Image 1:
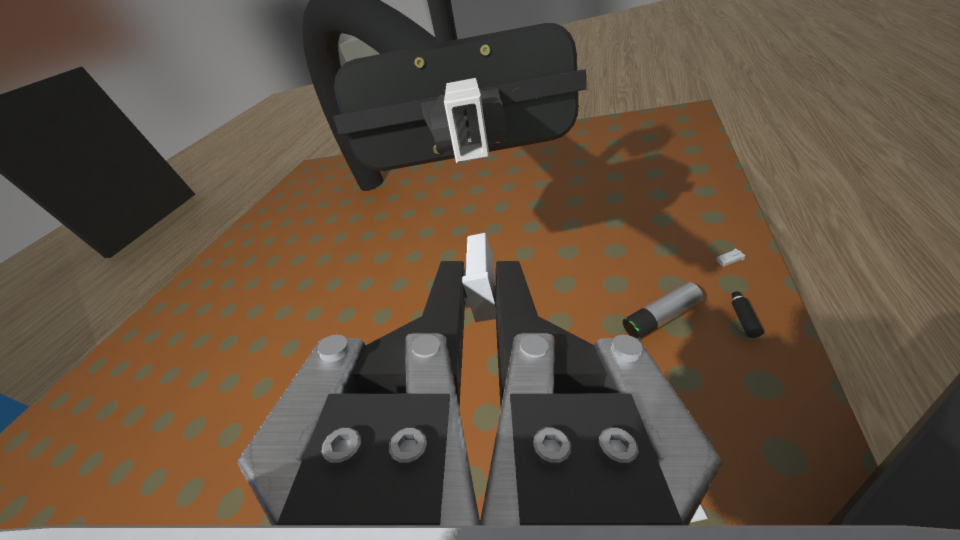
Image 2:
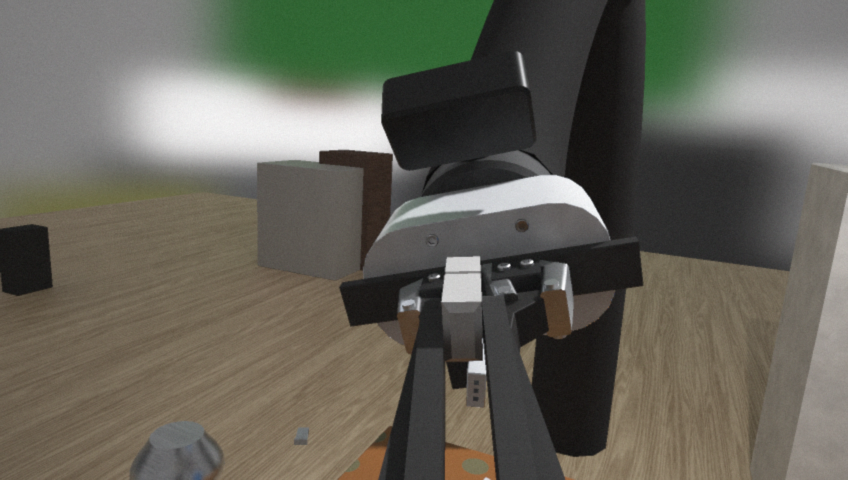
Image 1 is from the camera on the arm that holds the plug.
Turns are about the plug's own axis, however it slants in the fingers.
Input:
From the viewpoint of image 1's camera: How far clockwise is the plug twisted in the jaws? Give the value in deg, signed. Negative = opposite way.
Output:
-13

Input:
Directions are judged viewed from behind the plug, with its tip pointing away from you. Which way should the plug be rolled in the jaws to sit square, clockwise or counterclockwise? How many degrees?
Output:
13° clockwise

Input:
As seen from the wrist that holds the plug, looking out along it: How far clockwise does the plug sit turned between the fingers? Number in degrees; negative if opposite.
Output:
-13

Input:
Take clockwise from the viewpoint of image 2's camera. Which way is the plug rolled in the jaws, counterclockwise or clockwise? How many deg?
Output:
13° clockwise
